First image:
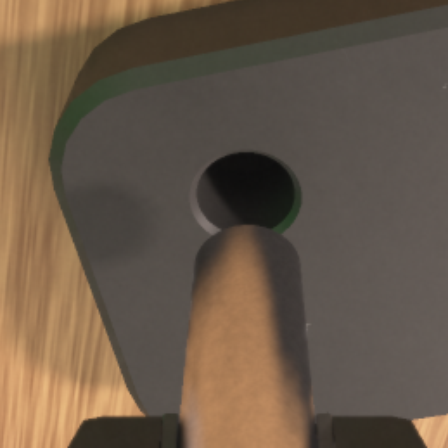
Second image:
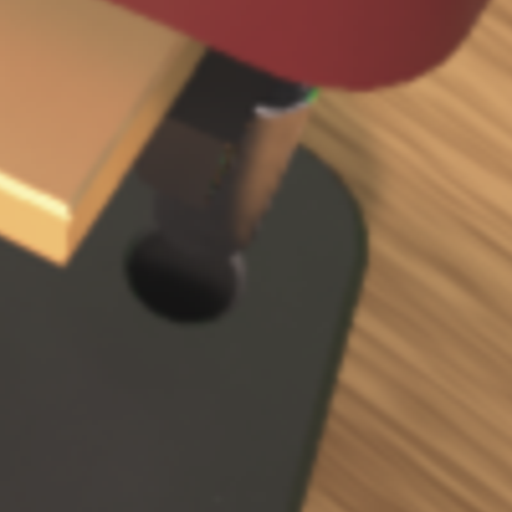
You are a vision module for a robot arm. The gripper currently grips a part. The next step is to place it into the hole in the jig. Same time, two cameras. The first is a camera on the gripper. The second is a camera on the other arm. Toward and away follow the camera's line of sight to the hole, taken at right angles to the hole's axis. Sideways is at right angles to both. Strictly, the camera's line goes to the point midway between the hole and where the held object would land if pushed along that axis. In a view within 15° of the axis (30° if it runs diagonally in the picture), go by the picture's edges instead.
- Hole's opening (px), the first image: (245, 198)
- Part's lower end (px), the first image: (247, 269)
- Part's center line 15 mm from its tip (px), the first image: (247, 411)
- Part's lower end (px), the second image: (205, 213)
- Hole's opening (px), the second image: (184, 271)
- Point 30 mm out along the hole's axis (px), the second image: (258, 90)
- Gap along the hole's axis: 10 mm
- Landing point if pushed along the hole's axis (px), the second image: (182, 271)
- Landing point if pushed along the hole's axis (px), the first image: (247, 199)
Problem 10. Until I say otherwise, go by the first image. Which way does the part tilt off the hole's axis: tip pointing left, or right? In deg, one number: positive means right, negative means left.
0
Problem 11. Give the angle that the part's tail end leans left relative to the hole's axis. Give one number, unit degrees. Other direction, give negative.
0
